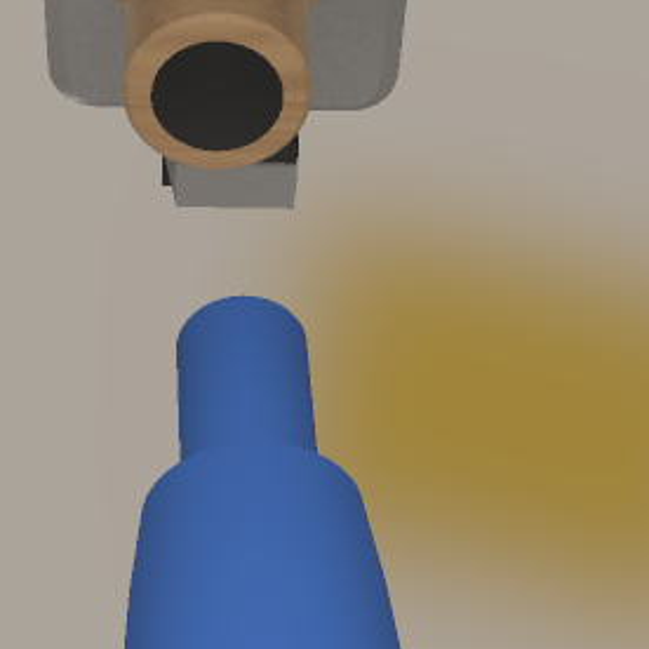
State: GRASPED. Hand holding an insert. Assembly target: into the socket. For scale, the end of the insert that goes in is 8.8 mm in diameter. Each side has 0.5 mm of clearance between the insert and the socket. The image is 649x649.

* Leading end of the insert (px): (241, 341)
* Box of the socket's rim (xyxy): [151, 41, 283, 150]
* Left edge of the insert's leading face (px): (179, 343)
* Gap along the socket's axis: 23.2 mm
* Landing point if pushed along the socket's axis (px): (237, 126)
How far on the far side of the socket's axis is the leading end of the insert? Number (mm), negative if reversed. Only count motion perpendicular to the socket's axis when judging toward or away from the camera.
2.6
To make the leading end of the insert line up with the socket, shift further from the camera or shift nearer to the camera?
Nearer
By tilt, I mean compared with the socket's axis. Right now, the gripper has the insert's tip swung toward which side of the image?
Left
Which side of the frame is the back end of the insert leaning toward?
Right
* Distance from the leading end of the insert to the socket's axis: 3.0 mm
